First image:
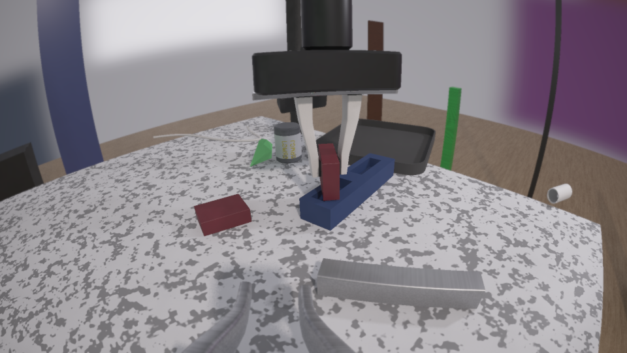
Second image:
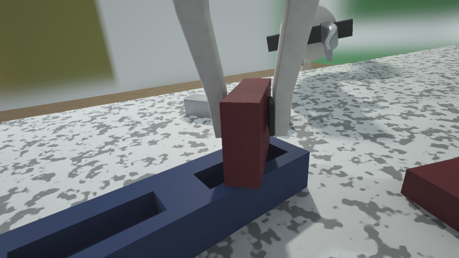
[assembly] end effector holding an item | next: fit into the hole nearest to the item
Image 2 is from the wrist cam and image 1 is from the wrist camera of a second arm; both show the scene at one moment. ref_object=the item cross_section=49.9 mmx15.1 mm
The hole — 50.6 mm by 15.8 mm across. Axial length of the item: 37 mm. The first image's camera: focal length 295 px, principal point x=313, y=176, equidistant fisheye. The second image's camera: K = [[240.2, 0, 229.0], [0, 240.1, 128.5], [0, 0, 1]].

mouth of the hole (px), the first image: x=332, y=188
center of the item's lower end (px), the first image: x=328, y=187
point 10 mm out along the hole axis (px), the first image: x=332, y=179
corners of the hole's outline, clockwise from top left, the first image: x=311, y=196, x=339, y=177, x=352, y=181, x=324, y=201
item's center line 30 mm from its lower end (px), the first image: x=328, y=159
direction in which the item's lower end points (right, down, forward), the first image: [0.04, 0.89, 0.45]
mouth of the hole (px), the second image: x=243, y=162
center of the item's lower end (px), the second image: x=251, y=159
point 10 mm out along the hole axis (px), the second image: x=242, y=145
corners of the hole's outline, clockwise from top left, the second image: x=193, y=174, x=268, y=142, x=288, y=151, x=210, y=189
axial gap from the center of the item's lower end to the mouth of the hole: 2 mm
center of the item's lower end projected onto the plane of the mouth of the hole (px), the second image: x=251, y=162
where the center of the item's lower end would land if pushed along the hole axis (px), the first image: x=328, y=189
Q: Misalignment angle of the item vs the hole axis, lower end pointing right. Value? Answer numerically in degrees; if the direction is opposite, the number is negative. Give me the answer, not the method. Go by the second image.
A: -1
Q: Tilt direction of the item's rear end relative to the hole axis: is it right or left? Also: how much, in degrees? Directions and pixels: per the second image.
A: right, 1 degree
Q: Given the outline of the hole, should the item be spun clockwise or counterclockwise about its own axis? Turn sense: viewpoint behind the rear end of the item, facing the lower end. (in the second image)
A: clockwise
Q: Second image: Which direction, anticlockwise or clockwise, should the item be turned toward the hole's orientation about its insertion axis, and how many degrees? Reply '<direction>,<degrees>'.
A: clockwise,40
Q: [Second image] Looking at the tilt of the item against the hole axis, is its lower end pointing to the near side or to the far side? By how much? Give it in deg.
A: near side, 1 degree
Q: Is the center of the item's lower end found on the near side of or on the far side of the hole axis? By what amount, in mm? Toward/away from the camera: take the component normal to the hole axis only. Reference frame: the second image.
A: 0 mm
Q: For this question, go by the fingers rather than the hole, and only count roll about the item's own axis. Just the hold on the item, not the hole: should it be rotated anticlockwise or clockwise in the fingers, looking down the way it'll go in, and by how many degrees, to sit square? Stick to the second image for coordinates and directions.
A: Anticlockwise, 8°
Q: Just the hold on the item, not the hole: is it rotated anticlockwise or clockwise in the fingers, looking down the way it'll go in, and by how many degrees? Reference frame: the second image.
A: Clockwise, 8°
